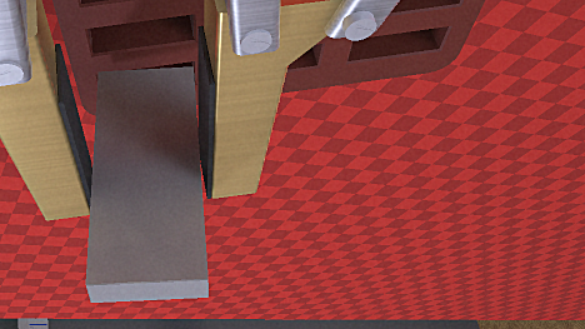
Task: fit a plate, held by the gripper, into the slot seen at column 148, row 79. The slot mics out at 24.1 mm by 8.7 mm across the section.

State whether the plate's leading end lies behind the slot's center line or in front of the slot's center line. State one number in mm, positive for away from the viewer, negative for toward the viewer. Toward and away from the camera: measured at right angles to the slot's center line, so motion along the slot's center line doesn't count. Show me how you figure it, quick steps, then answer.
Leading end at (147, 79), slot at (148, 79)
Gap along the axis ≈ 5.9 mm
Pushed straight in, it lands at (144, 60)
Its miss has a component of 20.0 px toward the viewer
Scale that way ≈ 2.55 px/mm
Offset = 20.0 / 2.55 = 7.8 mm
Answer: -7.8

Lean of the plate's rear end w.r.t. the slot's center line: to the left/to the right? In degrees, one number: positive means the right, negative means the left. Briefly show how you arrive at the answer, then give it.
Leading end at (147, 79)
50 mm back along its center line: (148, 261)
If it were straight, that would be at (174, 276)
The difference has a component of 23.8 px to the left
At about 5.12 px/mm, that's 23.8 / 5.12 = 4.6 mm
Its rear end leans asin(4.6 / 50) = 5° that way, so its leading end points to the right
Answer: -5

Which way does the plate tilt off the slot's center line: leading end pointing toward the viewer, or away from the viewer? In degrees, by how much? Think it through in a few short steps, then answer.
If it were straight, the plate would be seen about 52° from end-on
It's seen about 43° from end-on
Its rear end leans 52 - 43 = 9° toward the viewer, so its leading end points away from the viewer
Answer: 9 degrees away
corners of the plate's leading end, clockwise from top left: (98, 71), (193, 66), (194, 87), (102, 92)
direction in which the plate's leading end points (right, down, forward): [-0.03, -0.77, 0.63]
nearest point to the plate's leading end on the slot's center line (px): (150, 98)
